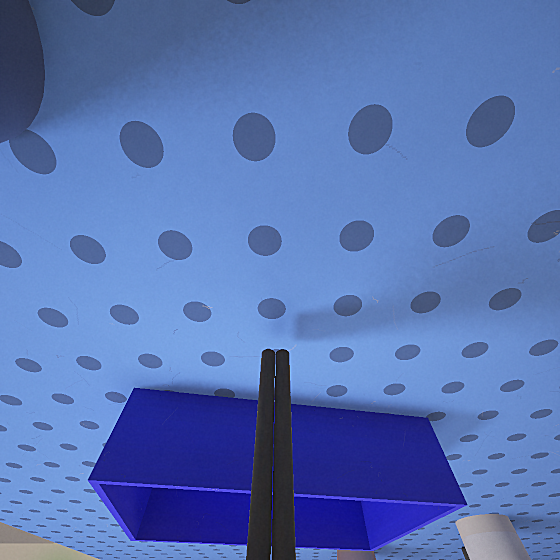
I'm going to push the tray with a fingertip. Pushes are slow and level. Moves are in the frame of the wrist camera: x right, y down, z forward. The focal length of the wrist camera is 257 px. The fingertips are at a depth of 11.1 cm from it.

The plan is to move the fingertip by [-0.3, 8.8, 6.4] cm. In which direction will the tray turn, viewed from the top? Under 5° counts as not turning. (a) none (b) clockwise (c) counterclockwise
a

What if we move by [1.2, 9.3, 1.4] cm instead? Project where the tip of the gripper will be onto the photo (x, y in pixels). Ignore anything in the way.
[301, 542]
